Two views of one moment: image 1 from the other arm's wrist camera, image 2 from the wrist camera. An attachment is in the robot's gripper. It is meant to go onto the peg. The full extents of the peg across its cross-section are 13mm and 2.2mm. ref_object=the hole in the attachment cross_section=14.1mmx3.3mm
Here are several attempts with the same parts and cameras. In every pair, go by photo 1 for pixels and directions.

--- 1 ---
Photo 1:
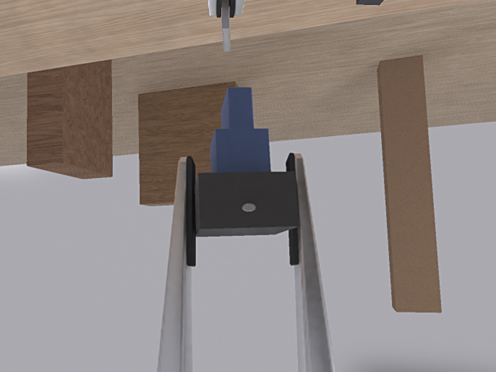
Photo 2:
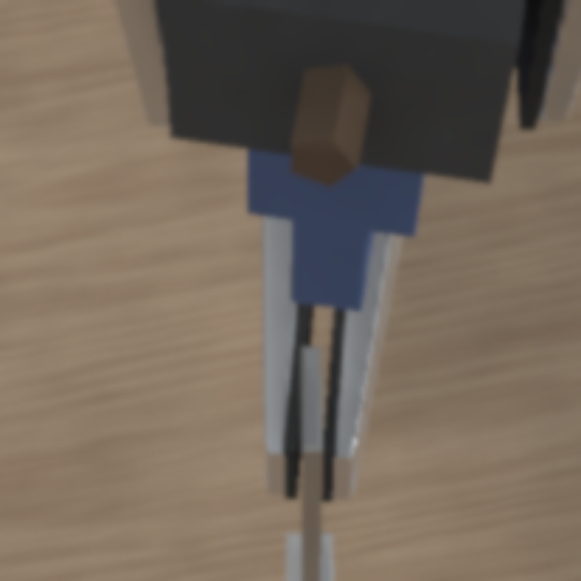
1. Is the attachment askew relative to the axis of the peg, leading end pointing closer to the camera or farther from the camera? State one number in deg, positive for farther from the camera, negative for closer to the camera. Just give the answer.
0
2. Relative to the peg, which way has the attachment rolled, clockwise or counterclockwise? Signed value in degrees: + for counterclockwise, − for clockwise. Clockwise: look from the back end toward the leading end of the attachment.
-9
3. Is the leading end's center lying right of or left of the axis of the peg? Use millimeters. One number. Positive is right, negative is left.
2
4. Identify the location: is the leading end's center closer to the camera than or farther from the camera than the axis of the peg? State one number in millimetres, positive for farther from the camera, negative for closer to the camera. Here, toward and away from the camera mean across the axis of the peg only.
-5
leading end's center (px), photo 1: (235, 99)

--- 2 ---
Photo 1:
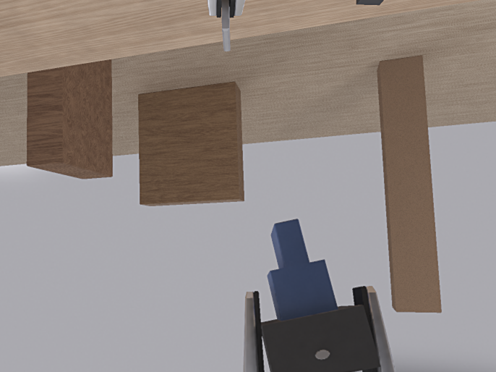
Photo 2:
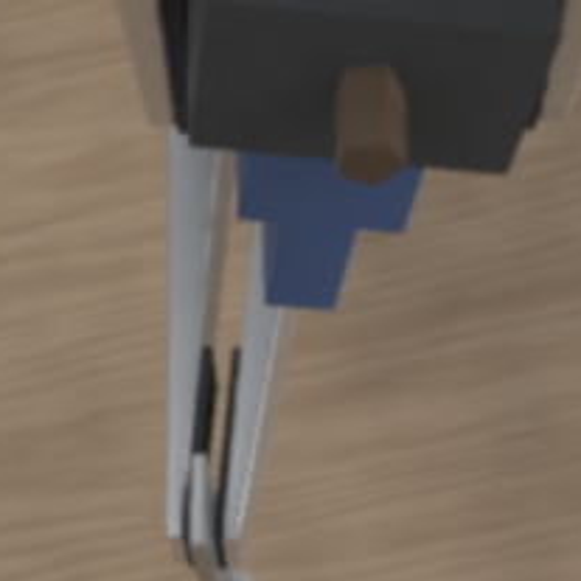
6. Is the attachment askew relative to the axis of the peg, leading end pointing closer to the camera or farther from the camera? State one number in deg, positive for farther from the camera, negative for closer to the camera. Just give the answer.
5
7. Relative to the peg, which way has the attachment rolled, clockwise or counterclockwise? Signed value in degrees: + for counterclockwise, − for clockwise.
0
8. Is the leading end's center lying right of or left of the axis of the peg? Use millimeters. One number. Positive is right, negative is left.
16
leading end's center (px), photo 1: (283, 226)

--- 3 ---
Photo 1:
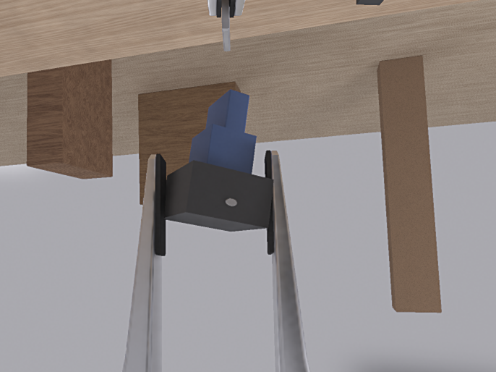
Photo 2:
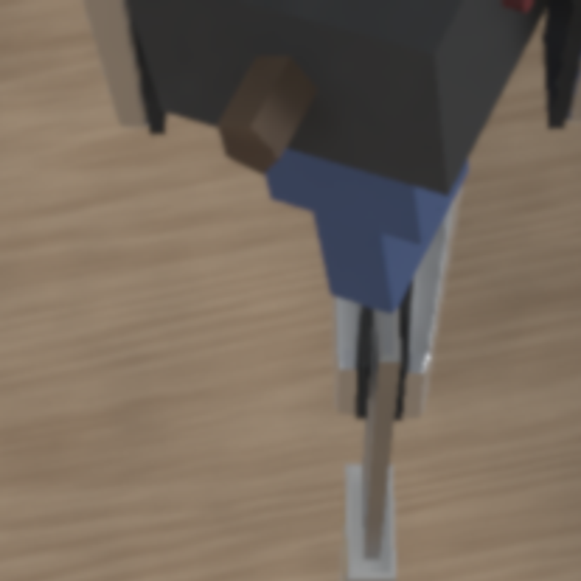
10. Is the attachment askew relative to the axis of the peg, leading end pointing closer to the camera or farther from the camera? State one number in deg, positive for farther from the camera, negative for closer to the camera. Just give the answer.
1
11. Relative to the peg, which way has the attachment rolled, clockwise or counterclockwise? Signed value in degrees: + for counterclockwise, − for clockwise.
-27
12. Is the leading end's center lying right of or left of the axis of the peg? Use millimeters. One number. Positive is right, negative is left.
0
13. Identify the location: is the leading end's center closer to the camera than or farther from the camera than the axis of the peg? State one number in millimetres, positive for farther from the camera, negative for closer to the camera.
5
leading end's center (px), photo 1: (228, 101)

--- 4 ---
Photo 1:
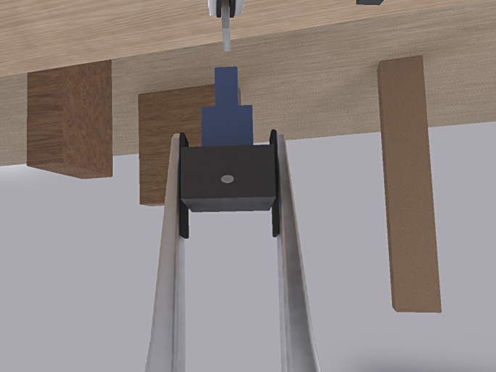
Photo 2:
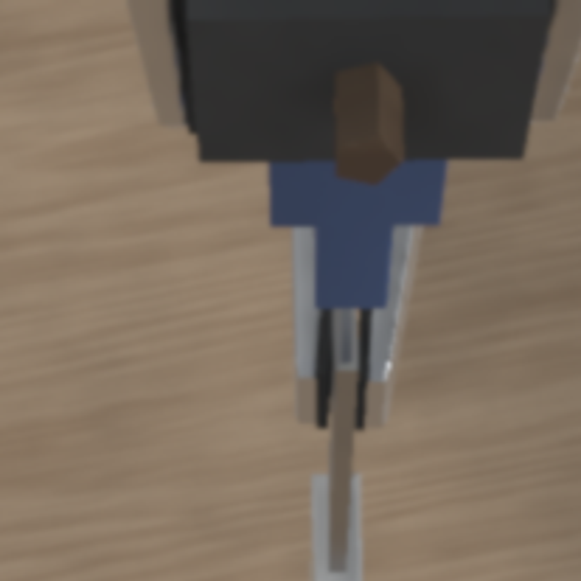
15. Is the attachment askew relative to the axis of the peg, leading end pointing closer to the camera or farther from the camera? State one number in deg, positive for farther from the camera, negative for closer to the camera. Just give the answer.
0
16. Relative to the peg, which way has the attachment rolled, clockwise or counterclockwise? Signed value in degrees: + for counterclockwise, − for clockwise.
0
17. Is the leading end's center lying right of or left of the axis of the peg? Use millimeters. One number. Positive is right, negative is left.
0
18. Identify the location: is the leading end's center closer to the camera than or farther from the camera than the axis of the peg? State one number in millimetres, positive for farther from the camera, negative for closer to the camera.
0
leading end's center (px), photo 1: (227, 79)

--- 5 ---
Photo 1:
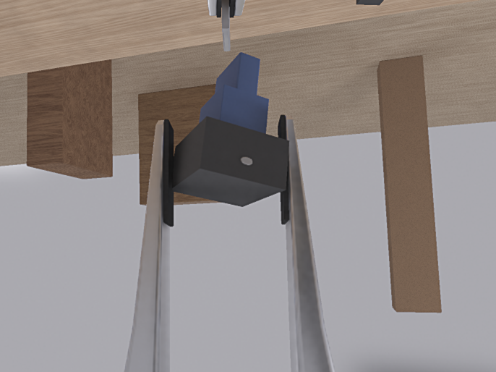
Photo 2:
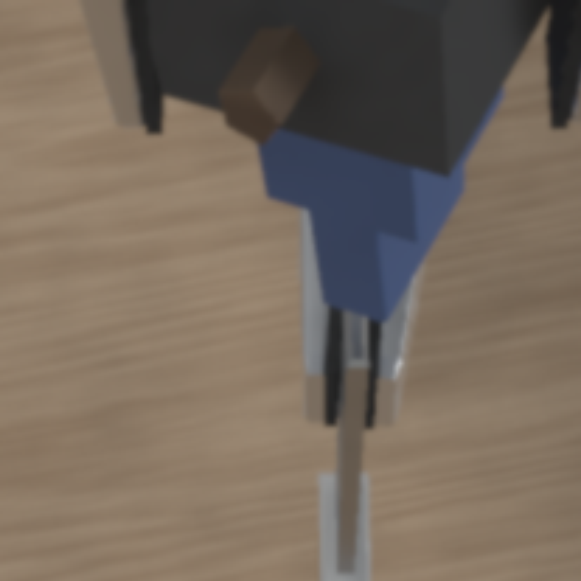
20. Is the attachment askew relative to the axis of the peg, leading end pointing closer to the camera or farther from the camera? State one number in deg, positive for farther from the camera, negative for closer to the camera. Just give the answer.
6
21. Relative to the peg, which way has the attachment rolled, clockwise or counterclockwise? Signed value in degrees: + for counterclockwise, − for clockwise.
-27
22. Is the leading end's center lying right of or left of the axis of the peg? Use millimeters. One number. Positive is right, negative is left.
3
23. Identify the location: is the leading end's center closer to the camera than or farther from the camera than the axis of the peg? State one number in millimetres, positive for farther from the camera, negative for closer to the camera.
0
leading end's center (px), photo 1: (237, 69)
